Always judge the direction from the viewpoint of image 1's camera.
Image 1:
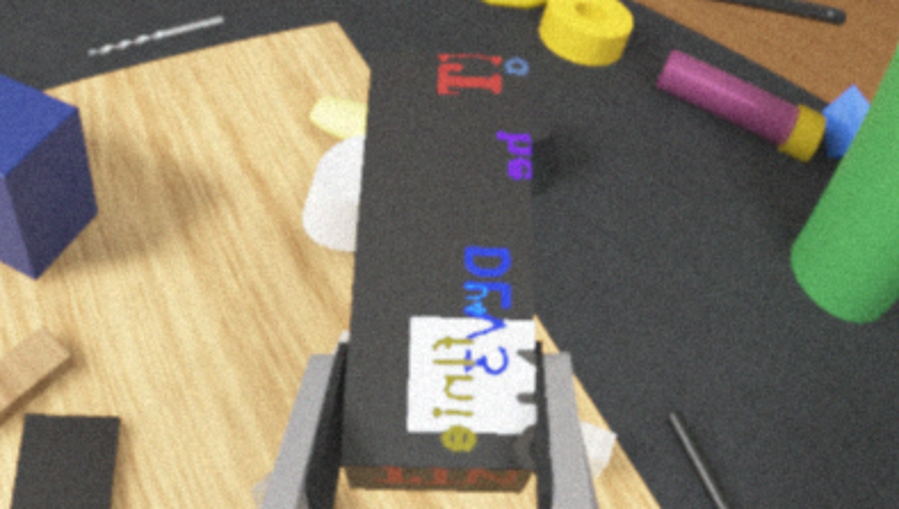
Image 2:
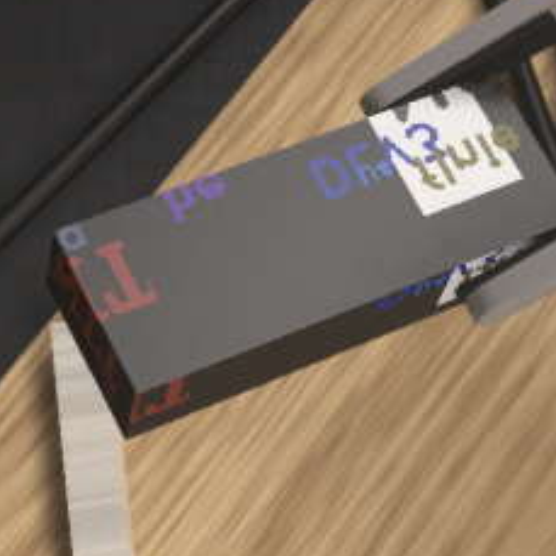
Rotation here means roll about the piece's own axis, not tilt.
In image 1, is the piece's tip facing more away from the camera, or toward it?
Away

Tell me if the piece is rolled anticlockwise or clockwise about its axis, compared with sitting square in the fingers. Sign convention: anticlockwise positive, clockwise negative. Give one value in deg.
-5
